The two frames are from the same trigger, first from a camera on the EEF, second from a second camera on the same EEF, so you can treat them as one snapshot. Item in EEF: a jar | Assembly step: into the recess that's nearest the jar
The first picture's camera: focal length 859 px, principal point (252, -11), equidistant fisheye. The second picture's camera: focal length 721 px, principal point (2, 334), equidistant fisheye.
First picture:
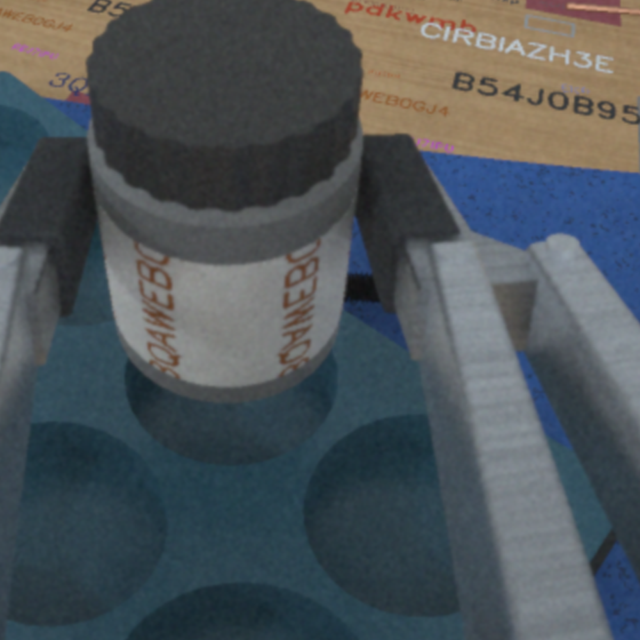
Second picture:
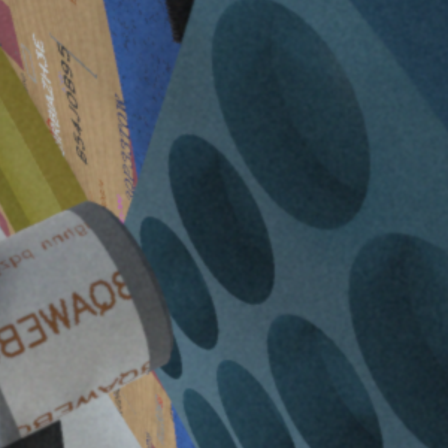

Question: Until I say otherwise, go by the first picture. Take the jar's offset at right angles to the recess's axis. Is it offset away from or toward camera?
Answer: Toward
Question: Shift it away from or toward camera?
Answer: Away
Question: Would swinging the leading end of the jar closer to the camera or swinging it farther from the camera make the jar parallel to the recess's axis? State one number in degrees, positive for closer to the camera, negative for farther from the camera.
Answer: 0
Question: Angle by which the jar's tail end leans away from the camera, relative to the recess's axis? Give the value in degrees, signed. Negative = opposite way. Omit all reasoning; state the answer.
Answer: 0
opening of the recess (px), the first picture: (231, 373)
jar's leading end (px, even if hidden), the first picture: (227, 315)
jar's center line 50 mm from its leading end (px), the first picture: (225, 124)
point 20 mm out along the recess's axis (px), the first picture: (230, 322)
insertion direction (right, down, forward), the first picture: [-0.01, 0.86, 0.51]
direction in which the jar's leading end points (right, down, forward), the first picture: [-0.01, 0.86, 0.51]
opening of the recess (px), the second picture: (218, 220)
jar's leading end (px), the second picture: (130, 280)
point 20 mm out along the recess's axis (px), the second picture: (154, 252)
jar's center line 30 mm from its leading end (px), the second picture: (21, 334)
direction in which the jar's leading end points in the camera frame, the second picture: [0.89, -0.44, 0.08]
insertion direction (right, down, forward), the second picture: [0.89, -0.44, 0.08]
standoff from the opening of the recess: 30.4 mm
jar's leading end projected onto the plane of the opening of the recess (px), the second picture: (231, 230)
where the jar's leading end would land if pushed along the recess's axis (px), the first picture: (229, 394)
